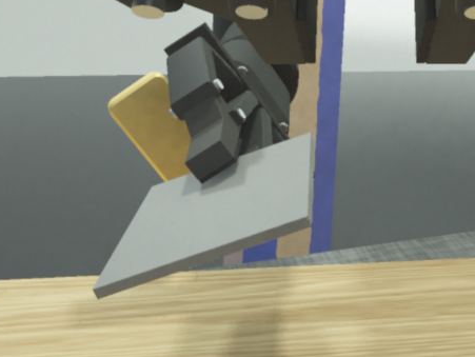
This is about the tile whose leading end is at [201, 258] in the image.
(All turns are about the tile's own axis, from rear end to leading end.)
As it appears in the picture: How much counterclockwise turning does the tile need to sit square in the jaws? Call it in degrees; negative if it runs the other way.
13.4
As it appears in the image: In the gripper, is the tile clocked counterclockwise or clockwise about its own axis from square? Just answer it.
clockwise
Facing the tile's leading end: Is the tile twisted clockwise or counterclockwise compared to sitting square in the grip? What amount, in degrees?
clockwise, 13.4°
